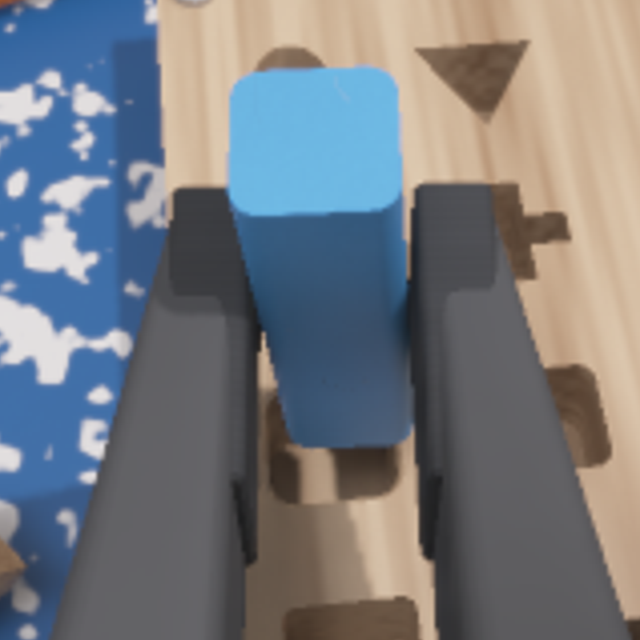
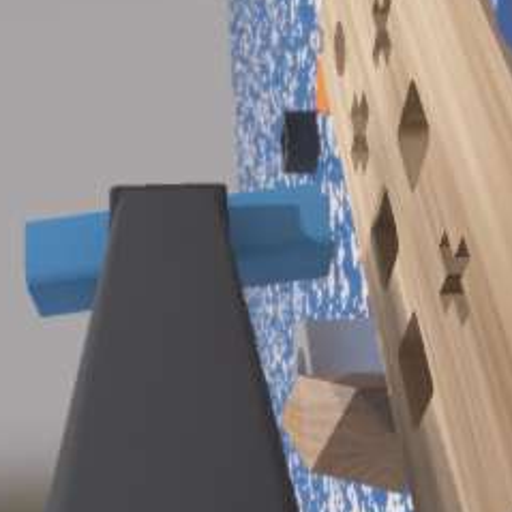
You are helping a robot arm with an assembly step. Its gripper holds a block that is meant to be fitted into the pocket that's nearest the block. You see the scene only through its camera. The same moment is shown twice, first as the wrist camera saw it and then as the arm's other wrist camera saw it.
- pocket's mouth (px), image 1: (330, 440)
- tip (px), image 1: (349, 388)
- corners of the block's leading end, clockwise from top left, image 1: (287, 335), (409, 329), (415, 444), (287, 450)
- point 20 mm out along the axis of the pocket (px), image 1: (328, 358)
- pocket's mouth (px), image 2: (383, 238)
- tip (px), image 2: (323, 229)
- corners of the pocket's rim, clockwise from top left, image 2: (383, 180), (399, 245), (384, 295), (370, 231)
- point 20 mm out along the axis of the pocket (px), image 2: (276, 241)
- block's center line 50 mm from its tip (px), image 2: (50, 268)
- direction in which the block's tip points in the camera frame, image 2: [0.99, -0.14, 0.04]
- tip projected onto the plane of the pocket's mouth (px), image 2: (385, 227)
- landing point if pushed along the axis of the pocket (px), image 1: (349, 434)
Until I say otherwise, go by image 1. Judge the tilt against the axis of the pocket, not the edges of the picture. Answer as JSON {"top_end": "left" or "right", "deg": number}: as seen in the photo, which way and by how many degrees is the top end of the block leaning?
{"top_end": "left", "deg": 3}
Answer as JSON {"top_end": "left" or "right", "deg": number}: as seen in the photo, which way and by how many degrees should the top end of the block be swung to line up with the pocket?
{"top_end": "right", "deg": 3}
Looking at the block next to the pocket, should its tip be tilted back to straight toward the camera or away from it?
Its tip should be tilted back toward the camera.
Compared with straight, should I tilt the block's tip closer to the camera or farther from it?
Closer to the camera.
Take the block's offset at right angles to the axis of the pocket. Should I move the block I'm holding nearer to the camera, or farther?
I should move it nearer.
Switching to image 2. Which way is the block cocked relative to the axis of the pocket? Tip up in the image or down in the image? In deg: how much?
up, 6°
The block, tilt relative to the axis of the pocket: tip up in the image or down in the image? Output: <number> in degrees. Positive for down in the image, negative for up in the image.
-6
